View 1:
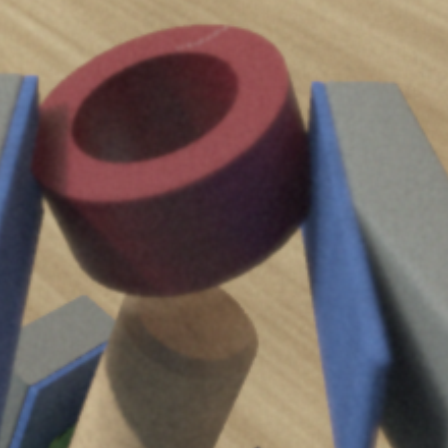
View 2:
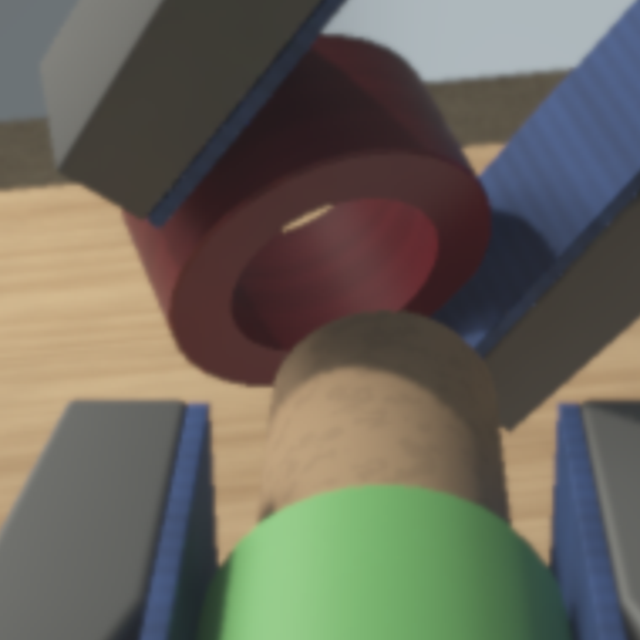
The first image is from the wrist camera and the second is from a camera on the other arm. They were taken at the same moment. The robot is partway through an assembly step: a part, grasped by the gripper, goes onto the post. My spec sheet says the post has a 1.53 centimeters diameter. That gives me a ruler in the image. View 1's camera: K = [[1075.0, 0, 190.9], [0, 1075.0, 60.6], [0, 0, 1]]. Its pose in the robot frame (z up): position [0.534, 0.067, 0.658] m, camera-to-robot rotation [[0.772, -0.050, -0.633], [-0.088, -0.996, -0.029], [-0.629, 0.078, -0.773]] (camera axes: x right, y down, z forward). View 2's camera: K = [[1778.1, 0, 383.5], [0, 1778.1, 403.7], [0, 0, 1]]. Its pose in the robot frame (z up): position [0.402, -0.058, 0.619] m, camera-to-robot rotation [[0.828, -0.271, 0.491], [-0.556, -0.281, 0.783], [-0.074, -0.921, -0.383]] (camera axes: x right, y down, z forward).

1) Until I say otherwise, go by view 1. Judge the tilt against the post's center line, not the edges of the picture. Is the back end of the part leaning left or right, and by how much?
Left, 32°
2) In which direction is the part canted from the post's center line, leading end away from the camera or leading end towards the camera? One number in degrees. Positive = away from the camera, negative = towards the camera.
15
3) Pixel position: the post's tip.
(194, 315)
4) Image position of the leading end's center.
(192, 200)
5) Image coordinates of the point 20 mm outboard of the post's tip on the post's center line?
(255, 165)
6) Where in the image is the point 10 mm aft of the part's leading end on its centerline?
(161, 123)
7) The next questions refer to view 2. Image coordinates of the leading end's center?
(335, 278)
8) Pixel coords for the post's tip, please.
(383, 403)
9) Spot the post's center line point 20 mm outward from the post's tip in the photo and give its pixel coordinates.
(383, 280)
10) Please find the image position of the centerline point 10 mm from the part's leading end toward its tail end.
(288, 183)
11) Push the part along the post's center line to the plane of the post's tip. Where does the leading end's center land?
(330, 365)
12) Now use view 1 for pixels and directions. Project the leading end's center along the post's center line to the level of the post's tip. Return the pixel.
(152, 305)
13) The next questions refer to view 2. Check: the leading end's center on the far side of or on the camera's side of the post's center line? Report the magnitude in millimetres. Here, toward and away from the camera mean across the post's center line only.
camera's side, 2.8 mm
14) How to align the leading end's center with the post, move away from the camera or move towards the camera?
away
